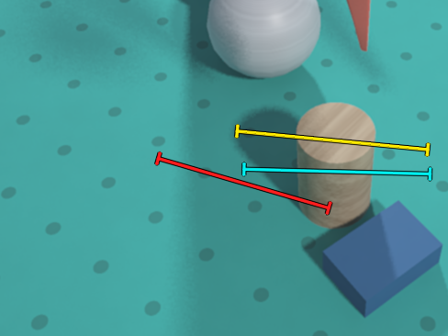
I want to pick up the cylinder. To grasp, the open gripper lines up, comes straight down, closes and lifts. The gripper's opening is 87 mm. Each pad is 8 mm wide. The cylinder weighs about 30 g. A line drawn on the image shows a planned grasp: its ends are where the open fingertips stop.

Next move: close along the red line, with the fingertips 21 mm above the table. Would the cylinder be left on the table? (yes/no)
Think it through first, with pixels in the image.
Open fingertips: (158, 158) and (328, 208)
Way in: a finger hits the cylinder at (332, 162).
Answer: yes
